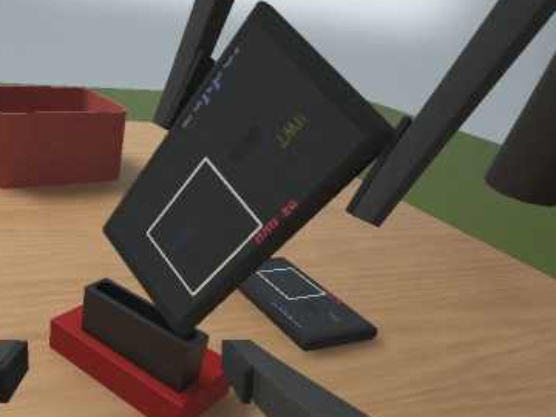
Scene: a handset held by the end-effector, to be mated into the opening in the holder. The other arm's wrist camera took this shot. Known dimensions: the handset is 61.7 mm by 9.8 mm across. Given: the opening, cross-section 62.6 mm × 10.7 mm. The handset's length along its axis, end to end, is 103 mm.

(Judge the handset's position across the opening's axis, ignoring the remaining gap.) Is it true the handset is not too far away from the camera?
Yes

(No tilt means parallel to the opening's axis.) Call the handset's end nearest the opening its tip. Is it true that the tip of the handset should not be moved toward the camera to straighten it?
No

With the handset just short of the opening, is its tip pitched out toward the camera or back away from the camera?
Back away from the camera

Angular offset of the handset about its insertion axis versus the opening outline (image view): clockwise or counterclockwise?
clockwise

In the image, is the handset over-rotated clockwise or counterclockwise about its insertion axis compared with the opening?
clockwise

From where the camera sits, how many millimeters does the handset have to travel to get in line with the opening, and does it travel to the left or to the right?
2.3 mm, to the right

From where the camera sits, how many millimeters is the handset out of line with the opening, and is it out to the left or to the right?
2.3 mm, to the left

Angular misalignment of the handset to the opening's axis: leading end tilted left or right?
left

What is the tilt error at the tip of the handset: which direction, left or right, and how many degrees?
Left, 25°

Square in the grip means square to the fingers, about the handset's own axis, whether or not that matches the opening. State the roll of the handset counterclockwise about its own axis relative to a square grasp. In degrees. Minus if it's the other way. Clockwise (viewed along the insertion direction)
3

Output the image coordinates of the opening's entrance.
(144, 309)

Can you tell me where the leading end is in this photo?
(143, 279)

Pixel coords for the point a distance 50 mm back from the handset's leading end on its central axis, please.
(215, 194)

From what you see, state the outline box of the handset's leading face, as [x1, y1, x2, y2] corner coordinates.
[103, 227, 186, 335]

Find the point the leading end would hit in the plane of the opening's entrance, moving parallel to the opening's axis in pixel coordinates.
(136, 329)
